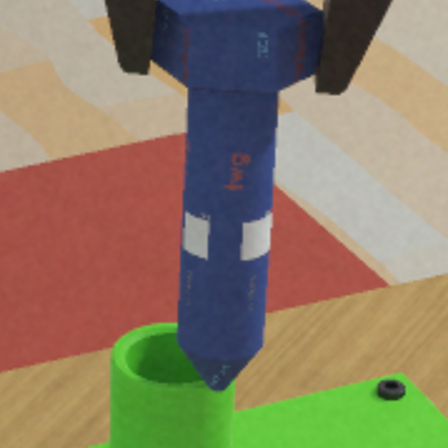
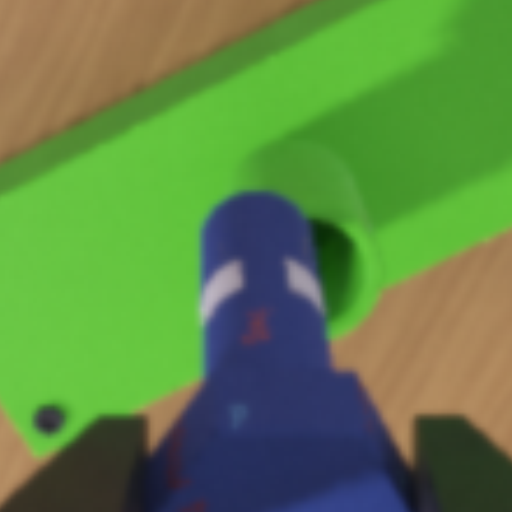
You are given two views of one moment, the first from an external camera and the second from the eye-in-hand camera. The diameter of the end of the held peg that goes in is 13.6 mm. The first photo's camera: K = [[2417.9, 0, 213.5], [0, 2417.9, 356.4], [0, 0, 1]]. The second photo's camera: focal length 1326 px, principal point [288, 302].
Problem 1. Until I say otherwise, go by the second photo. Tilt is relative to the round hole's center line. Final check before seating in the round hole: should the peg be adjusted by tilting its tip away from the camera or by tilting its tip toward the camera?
It should be adjusted by tilting its tip 6° away from the camera.

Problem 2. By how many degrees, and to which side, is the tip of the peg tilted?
2° to the right

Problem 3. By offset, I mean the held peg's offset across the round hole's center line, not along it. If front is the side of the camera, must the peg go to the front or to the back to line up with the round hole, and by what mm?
To the back, 10.8 mm.

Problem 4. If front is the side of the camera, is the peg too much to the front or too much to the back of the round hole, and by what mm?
Too much to the front, 10.8 mm.

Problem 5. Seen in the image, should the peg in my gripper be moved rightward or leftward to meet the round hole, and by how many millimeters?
Rightward, 5.4 mm

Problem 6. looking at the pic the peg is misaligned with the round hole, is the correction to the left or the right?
to the right

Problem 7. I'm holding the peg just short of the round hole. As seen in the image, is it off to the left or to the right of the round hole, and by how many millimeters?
To the left, 5.4 mm
